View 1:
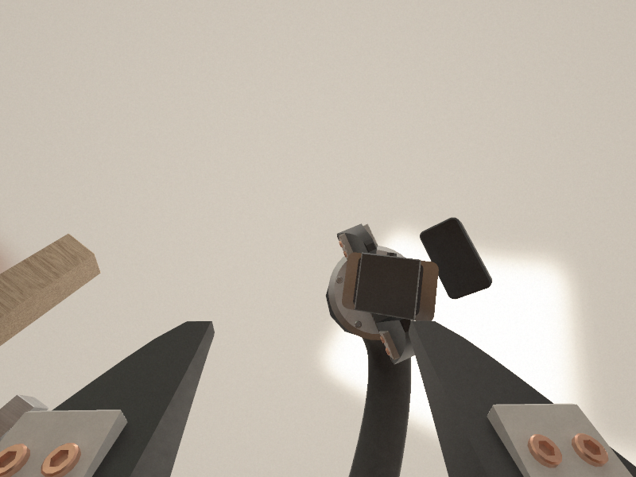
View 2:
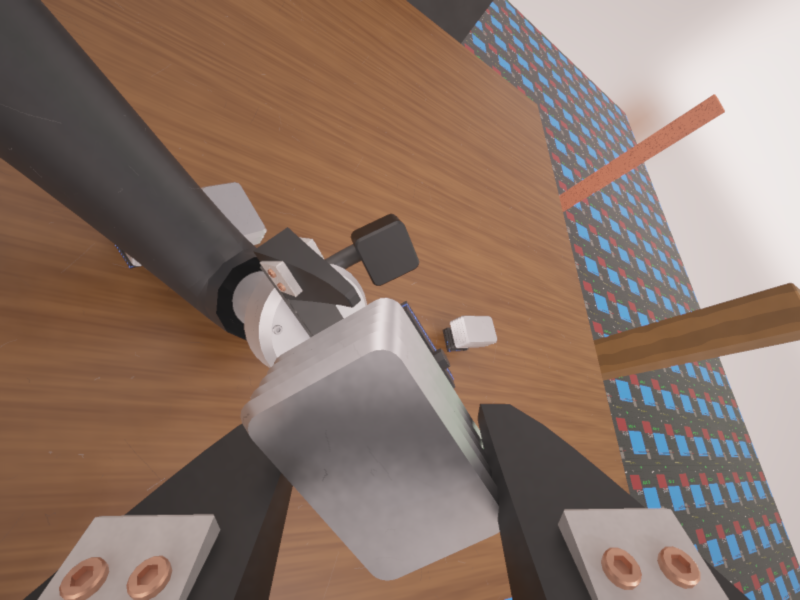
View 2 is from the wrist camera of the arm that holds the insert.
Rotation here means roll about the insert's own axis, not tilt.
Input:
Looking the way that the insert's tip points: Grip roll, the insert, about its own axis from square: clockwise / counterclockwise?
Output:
counterclockwise
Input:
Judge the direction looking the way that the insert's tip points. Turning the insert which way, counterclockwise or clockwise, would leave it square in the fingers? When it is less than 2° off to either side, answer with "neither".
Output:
clockwise
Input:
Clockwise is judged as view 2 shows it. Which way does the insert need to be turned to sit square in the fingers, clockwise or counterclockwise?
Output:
clockwise
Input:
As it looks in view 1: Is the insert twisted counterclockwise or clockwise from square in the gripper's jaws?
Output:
clockwise
